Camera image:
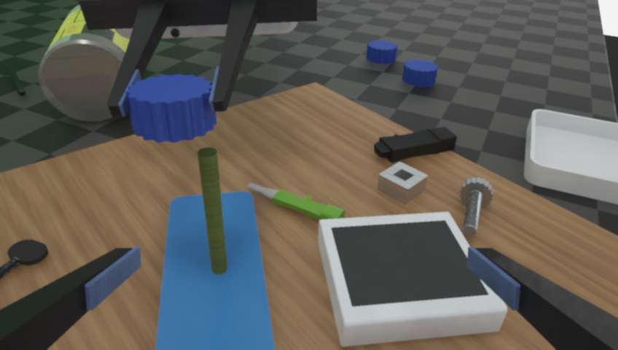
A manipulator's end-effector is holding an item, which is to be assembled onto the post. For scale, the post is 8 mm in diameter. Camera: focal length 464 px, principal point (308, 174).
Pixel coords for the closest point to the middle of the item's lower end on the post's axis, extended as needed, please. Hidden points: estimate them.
(204, 124)

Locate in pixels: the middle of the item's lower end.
(175, 125)

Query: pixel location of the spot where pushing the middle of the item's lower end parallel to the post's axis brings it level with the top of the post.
(179, 152)

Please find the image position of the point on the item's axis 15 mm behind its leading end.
(170, 88)

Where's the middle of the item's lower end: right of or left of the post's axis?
Left

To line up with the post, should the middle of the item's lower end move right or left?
Right

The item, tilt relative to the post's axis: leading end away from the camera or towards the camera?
Towards

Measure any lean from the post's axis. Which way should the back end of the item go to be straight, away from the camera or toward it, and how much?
Toward the camera, 4 degrees.

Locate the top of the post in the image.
(207, 152)

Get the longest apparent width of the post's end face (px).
20 px

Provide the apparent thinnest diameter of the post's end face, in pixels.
10 px

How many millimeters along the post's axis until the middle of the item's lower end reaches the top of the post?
12.9 mm

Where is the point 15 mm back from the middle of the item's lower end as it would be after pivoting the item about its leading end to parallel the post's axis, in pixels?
(170, 89)

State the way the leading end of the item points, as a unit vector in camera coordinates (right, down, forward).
[-0.02, 0.86, 0.50]

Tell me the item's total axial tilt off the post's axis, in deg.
4 deg
